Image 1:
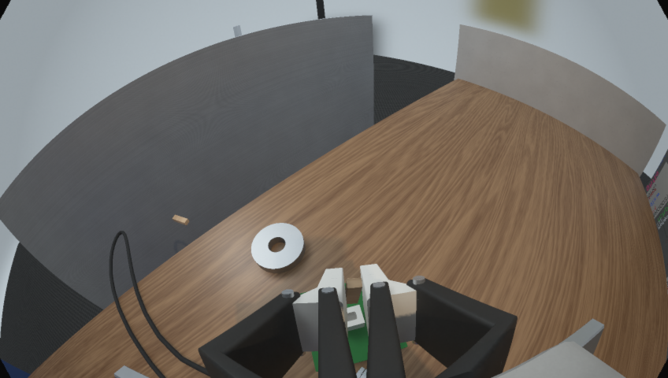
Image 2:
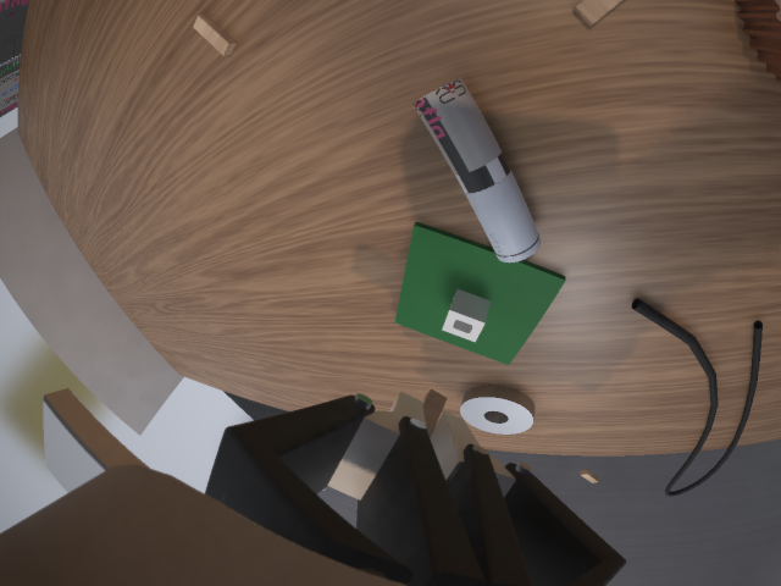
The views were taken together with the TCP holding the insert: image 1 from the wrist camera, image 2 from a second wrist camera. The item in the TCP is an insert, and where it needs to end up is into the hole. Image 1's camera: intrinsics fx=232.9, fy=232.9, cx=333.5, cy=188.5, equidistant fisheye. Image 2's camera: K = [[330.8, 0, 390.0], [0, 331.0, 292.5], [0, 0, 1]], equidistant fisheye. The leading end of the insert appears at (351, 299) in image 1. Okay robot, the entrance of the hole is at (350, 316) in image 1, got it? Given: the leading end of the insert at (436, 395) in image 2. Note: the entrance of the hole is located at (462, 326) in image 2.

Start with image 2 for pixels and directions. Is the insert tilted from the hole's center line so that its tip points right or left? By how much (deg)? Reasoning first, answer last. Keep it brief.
Tip at (436, 395)
10 mm back along its center line: (427, 416)
If it were straight, that would be at (428, 418)
The difference has a component of 1.7 px left
At about 2.71 px/mm, that's 1.7 / 2.71 = 0.6 mm
Its back end leans asin(0.6 / 10) = 3° that way, so its tip points right
So: 3° right

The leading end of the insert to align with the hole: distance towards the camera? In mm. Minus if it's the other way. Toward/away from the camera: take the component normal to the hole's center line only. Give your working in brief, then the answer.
Image 2: tip at (436, 395), hole at (462, 326)
Image 1: tip at (351, 299), hole at (350, 316)
Let g be the gap along the axis, d the offset away from image 2's camera, and s the offset to the right in image 2
s ≈ -1.1 mm
In image 2 it looks 28.2 mm out along the axis: 0.75 g + 0.66 d = 28.2
In image 1 it looks 9.9 mm out along the axis: 0.25 g + 0.94 d - 0.25 s = 9.9
Solving: g = 37.3 mm, d = 0.3 mm
So: 0.3

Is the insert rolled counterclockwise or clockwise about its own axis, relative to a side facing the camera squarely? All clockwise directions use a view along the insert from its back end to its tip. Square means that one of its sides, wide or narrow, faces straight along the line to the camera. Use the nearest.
clockwise

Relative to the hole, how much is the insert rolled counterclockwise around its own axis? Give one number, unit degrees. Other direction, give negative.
-10

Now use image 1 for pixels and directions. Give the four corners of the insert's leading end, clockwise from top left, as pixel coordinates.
(344, 296), (357, 295), (358, 303), (344, 304)

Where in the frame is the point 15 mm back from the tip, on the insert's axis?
(352, 291)

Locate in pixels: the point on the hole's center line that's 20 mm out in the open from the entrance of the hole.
(350, 308)

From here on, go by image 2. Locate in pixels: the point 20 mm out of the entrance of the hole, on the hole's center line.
(451, 361)

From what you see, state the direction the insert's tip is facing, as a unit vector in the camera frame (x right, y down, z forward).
[0.42, -0.59, 0.69]

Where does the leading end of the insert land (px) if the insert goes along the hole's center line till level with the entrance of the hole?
(460, 326)

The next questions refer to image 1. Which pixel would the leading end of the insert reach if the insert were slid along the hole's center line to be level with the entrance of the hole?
(352, 316)
